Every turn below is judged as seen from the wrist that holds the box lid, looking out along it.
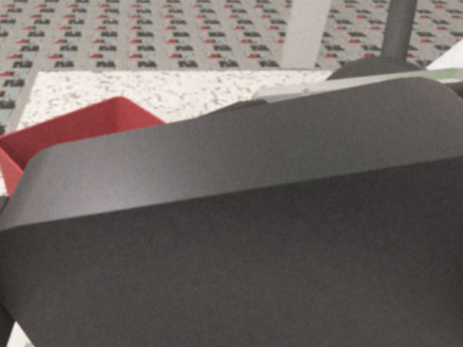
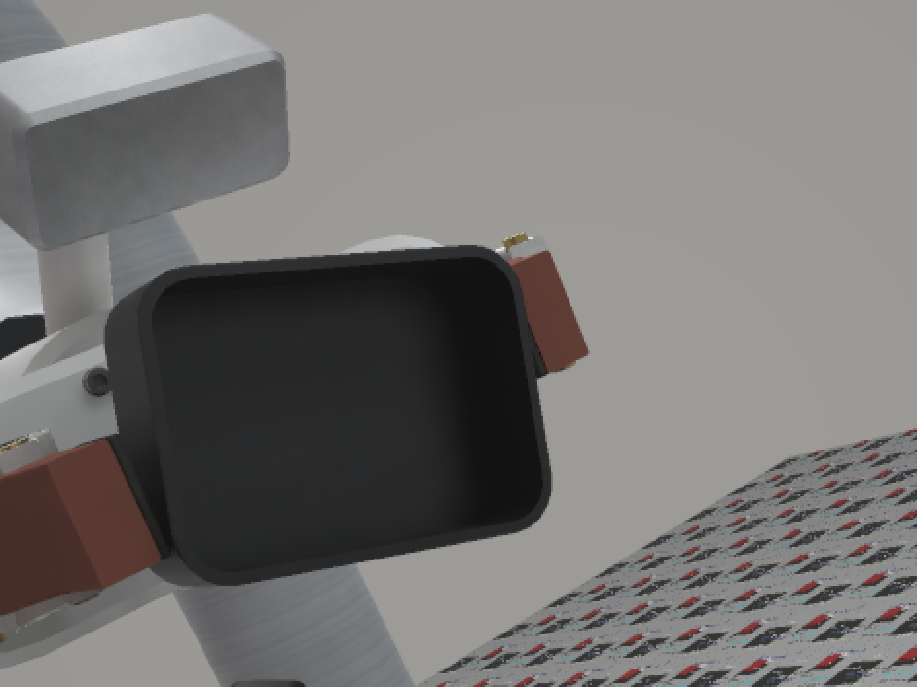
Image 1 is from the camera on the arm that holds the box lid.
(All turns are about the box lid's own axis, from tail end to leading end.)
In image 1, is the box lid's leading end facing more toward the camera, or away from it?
Away
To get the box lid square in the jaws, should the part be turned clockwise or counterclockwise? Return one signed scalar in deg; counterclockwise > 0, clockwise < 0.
-16
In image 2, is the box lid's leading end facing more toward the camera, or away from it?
Toward
